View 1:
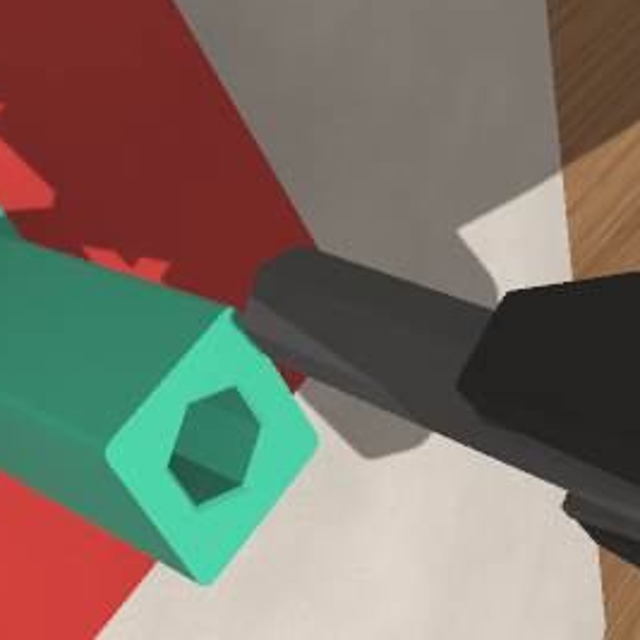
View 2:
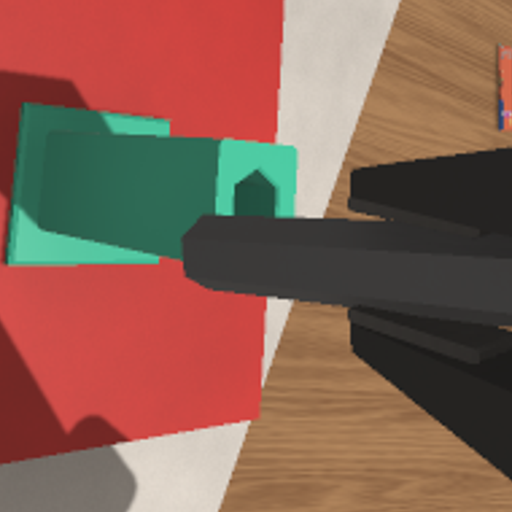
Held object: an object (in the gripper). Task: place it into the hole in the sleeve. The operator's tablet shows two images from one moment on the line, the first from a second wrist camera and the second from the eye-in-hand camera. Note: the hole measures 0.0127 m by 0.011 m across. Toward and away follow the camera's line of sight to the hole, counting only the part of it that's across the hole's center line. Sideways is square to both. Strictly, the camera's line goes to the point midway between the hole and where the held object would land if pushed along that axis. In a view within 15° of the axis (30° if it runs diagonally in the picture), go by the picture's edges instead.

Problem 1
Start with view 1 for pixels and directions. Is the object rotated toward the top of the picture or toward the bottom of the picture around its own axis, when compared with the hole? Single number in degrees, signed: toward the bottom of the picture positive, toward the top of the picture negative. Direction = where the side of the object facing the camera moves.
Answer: 9
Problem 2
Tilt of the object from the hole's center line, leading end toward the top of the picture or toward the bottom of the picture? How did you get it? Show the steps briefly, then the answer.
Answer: Leading end at (282, 300)
20 mm back along its center line: (430, 358)
If it were straight, that would be at (427, 344)
The difference has a component of 11.8 px toward the bottom of the picture
At about 10.79 px/mm, that's 11.8 / 10.79 = 1.1 mm
Its rear end leans asin(1.1 / 20) = 3° that way, so its leading end points toward the top of the picture
Final answer: up
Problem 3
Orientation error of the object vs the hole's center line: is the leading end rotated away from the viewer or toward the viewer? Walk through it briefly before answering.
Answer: Leading end at (282, 300)
20 mm back along its center line: (430, 358)
If it were straight, that would be at (427, 344)
The difference has a component of 8.1 px away from the viewer
At about 6.98 px/mm, that's 8.1 / 6.98 = 1.2 mm
Its rear end leans asin(1.2 / 20) = 3° that way, so its leading end points toward the viewer
Final answer: toward
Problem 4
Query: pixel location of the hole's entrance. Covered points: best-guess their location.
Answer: (219, 447)
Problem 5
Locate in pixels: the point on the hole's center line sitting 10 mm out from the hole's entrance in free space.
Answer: (284, 476)
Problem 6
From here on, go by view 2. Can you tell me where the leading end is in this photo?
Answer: (204, 251)
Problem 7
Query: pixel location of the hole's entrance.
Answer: (257, 204)
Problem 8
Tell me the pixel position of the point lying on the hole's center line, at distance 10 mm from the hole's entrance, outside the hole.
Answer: (298, 209)
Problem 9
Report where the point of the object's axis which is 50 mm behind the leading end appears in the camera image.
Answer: (481, 273)
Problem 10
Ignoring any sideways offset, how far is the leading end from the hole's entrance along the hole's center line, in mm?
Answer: 2.2 mm
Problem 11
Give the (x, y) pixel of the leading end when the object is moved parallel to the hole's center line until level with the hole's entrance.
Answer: (196, 250)
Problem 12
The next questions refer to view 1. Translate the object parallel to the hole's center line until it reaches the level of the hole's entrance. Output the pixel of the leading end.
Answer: (268, 296)
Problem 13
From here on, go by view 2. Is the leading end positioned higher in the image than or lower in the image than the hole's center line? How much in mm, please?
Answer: lower, 9.4 mm
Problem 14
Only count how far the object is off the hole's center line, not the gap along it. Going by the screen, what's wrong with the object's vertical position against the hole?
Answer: It's low
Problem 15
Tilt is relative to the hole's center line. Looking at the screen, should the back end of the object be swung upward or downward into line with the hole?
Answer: downward
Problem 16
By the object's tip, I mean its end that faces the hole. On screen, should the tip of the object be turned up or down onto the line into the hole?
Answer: up
